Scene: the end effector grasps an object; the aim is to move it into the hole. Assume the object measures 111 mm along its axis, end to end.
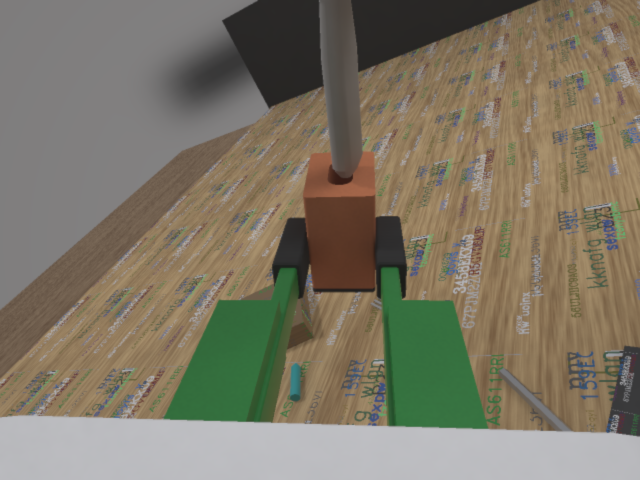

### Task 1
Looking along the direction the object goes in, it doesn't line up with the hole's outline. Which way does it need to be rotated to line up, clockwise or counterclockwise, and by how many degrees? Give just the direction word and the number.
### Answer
counterclockwise 21.7
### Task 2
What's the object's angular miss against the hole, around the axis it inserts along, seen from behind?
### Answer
21.7 degrees clockwise
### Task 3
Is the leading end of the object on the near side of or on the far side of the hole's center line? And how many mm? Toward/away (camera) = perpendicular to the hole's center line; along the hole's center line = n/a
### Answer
far side, 0.1 mm
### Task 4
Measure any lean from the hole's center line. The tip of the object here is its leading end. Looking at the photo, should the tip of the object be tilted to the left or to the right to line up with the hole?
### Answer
To the left.
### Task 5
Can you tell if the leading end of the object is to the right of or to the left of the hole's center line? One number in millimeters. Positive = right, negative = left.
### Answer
2.6
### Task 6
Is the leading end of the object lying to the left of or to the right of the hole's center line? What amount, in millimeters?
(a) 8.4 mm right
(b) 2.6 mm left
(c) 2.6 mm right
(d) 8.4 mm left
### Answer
c
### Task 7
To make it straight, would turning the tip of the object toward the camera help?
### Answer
Yes
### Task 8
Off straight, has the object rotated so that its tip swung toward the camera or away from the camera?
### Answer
Away from the camera
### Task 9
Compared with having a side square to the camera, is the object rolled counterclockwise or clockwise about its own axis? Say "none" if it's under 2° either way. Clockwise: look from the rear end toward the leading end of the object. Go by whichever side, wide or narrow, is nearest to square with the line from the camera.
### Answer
clockwise
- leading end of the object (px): (348, 171)
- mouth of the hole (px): (340, 172)
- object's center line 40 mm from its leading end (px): (338, 38)
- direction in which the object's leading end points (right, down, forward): [0.11, 0.77, 0.63]
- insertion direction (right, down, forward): [0.07, 0.80, 0.59]
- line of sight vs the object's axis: 59.2°
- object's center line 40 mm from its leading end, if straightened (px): (343, 36)
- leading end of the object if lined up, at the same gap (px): (340, 171)
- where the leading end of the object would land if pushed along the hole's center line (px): (348, 172)
